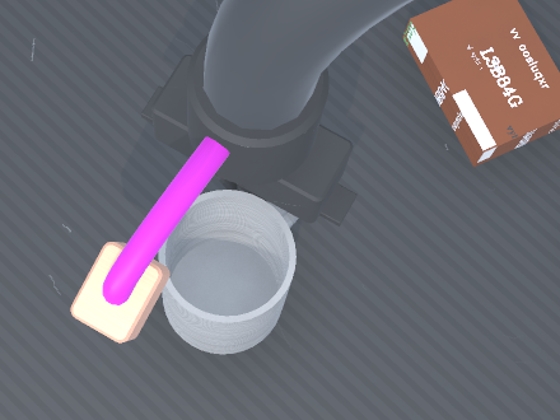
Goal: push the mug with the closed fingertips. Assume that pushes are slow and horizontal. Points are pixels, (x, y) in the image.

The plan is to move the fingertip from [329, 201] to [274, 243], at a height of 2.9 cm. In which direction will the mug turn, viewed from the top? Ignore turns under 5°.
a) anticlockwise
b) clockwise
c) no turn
c
